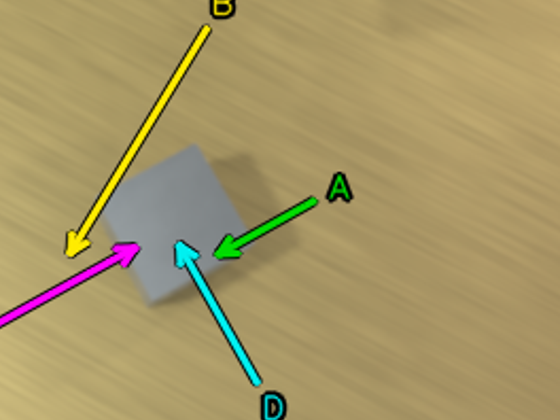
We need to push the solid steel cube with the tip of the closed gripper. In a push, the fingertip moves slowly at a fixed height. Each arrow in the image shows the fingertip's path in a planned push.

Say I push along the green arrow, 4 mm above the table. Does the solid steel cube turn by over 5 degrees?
Yes.
